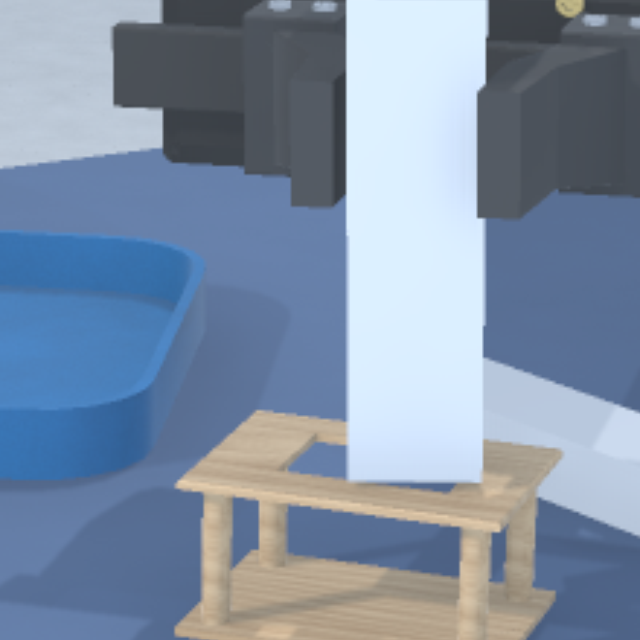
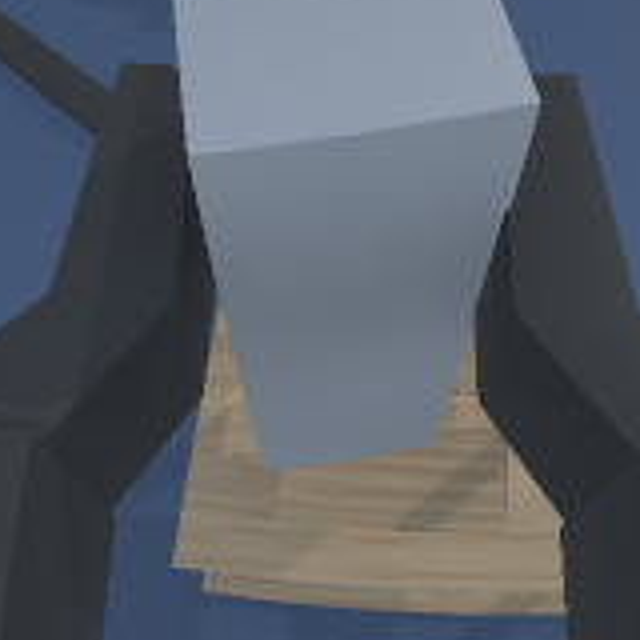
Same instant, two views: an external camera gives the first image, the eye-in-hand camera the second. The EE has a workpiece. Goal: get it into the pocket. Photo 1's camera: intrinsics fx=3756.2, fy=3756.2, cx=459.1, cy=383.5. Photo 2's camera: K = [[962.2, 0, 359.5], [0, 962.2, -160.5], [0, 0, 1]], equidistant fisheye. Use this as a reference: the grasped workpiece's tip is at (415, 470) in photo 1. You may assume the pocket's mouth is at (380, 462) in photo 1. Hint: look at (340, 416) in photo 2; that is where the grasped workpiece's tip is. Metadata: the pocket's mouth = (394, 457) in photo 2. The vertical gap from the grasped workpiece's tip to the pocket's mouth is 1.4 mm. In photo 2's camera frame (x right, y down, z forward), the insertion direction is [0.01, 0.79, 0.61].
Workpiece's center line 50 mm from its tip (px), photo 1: (416, 183)
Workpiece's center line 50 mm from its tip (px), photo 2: (343, 263)
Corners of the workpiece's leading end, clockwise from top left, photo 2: (250, 384), (410, 359), (432, 444), (265, 473)
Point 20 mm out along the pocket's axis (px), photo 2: (398, 415)
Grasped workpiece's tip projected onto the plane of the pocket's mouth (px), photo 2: (340, 419)
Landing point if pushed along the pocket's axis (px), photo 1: (414, 477)

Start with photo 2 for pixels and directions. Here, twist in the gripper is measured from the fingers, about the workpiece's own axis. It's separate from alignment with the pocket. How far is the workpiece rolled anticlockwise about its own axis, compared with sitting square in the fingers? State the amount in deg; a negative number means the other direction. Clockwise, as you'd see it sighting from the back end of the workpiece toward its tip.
12

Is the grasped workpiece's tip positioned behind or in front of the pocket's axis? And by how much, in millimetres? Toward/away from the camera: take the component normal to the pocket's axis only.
Behind, 5.9 mm

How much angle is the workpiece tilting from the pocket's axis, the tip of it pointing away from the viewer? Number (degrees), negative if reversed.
1

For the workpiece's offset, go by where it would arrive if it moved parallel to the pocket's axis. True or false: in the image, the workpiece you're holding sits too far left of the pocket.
True

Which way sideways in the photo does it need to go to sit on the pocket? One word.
right

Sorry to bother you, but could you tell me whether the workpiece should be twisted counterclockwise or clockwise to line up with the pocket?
Clockwise

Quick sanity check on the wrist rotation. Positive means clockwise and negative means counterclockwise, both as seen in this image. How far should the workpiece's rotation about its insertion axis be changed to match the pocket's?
16°

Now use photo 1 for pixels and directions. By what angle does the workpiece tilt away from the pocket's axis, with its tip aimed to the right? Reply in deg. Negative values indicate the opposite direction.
2

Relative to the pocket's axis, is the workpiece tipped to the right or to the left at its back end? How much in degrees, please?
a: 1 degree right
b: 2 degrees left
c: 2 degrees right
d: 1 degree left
b

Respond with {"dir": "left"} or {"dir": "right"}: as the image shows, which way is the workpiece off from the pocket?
{"dir": "right"}

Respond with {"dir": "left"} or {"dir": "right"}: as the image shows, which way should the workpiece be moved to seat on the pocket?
{"dir": "left"}
